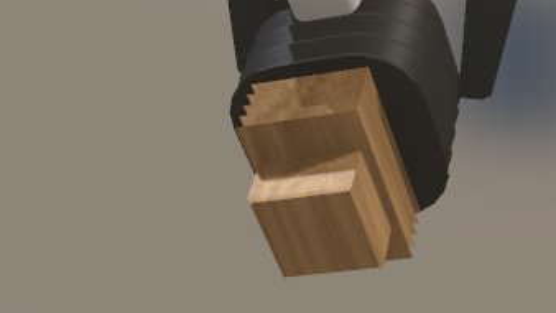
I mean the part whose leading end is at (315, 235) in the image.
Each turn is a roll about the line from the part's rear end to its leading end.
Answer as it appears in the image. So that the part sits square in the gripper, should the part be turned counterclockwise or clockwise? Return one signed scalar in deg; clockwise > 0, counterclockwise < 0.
17
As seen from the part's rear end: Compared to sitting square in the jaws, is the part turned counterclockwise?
No
